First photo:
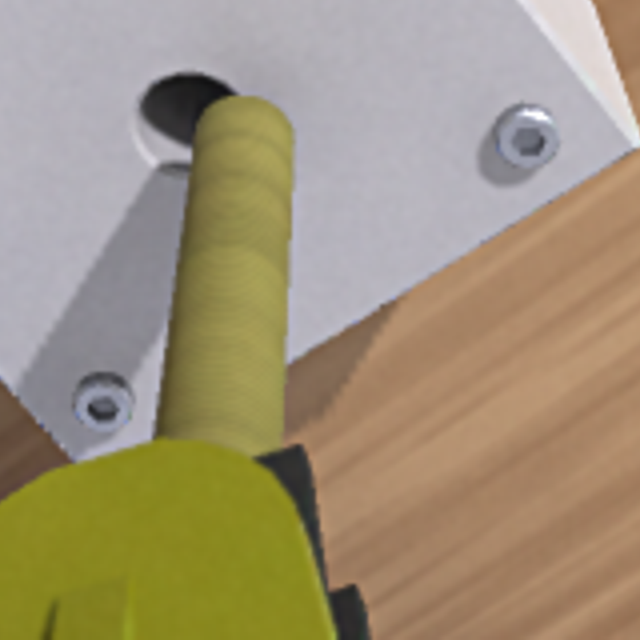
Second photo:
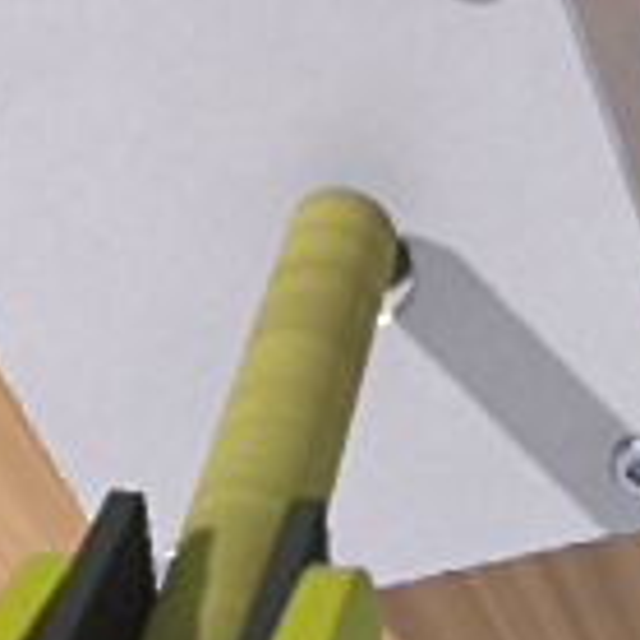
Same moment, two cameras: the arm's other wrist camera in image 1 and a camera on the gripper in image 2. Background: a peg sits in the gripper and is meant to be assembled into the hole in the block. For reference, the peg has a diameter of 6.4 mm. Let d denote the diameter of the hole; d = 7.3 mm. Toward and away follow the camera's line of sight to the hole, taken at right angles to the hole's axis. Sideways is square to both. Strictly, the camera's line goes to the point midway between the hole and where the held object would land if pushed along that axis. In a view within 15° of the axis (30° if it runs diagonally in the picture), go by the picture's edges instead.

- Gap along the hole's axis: 2.2 mm
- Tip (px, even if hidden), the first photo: [245, 131]
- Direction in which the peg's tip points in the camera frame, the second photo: [0.01, -0.65, 0.76]
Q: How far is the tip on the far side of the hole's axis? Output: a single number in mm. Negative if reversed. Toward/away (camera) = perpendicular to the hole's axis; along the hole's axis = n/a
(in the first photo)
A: -1.3
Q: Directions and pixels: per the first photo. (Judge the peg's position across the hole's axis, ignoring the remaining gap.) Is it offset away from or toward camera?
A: Toward
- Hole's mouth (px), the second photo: [352, 269]
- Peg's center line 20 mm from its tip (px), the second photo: [287, 419]
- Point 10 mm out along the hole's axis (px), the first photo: [181, 209]
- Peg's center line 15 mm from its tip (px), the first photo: [232, 277]
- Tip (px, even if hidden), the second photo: [345, 229]
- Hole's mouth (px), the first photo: [191, 126]
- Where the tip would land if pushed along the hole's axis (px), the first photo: [246, 114]
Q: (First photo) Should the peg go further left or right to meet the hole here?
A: left
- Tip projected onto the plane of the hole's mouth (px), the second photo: [352, 212]
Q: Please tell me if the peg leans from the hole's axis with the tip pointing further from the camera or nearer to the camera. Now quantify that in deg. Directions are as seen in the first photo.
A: Nearer, 3°
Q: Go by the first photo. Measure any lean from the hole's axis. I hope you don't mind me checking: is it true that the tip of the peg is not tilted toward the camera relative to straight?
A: No
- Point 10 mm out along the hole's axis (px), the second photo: [320, 351]
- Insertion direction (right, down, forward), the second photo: [0.04, -0.63, 0.78]
